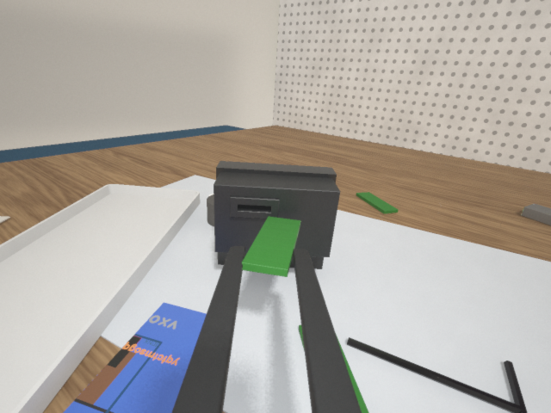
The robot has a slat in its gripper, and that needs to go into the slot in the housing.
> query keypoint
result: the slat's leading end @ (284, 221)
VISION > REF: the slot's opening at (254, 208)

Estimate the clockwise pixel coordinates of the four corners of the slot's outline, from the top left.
(237, 204), (271, 206), (270, 212), (237, 210)
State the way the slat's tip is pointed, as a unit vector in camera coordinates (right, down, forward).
[0.17, -0.31, 0.94]
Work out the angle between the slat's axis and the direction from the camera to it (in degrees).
22°
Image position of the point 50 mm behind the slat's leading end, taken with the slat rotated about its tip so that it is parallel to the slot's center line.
(289, 271)
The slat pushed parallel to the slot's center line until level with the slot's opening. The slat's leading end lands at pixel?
(283, 218)
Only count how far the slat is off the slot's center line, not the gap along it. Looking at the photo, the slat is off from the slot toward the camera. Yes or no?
No
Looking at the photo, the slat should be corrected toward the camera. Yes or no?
Yes
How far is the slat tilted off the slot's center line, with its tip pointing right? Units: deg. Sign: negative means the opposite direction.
+11
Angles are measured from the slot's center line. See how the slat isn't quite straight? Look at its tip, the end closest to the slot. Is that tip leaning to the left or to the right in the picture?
Right
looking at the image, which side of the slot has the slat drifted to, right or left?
right
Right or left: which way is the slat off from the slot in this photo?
It's off to the right.
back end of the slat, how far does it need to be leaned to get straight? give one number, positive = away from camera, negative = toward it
+5°
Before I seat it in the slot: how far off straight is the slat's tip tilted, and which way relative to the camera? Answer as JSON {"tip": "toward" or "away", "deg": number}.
{"tip": "away", "deg": 5}
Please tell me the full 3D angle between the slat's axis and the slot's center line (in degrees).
12°
